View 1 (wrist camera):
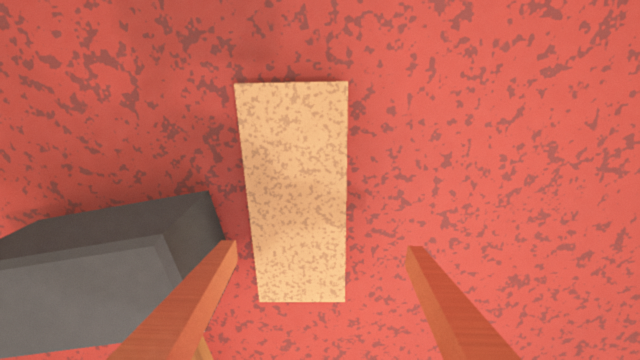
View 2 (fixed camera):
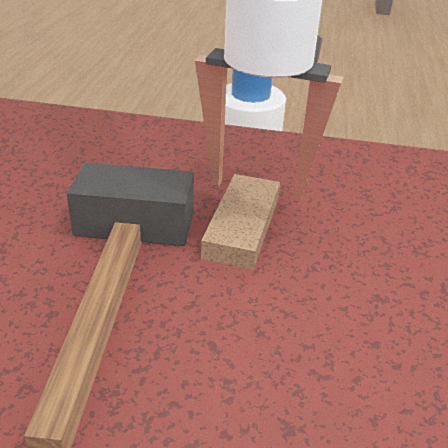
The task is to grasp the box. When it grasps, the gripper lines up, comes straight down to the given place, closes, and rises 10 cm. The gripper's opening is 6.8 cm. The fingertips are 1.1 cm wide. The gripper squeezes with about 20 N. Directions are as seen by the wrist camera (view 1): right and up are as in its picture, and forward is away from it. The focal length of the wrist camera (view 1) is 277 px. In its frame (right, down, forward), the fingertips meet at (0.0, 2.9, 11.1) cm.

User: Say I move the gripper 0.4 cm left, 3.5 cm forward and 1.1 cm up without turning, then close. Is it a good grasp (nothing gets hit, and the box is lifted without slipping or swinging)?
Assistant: Yes.
